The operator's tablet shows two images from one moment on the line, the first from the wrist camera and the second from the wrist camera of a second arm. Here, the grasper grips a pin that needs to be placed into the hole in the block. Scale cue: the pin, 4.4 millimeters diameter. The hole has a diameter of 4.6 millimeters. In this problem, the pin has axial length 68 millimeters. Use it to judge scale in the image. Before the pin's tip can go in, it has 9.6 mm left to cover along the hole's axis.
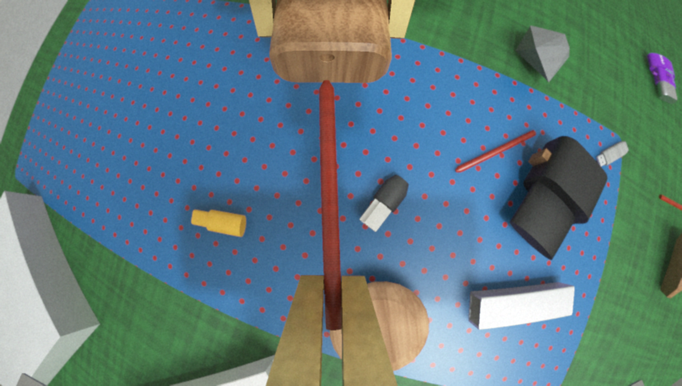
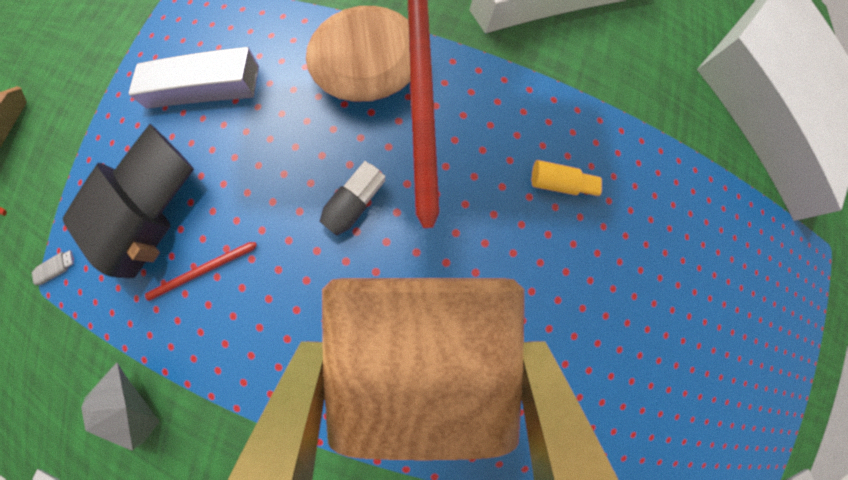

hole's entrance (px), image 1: [327, 58]
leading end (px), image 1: [326, 81]
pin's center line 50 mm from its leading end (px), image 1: [331, 259]
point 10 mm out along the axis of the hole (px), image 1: [326, 85]
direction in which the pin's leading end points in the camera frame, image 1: [-0.04, -0.98, 0.19]
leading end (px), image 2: [428, 227]
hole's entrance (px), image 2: [428, 280]
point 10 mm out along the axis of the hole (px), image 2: [428, 226]
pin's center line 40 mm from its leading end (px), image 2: [419, 34]
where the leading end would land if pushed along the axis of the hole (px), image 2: [428, 280]
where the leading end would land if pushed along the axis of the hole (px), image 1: [327, 54]
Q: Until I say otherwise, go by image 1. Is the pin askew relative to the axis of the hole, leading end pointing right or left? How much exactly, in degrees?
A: left, 2°
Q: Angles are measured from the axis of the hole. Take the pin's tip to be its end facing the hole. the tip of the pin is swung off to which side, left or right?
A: left
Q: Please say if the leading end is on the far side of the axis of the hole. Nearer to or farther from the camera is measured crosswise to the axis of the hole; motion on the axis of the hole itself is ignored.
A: no
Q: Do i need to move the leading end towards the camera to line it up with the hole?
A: no
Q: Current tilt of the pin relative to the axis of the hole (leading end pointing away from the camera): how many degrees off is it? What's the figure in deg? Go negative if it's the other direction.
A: 1
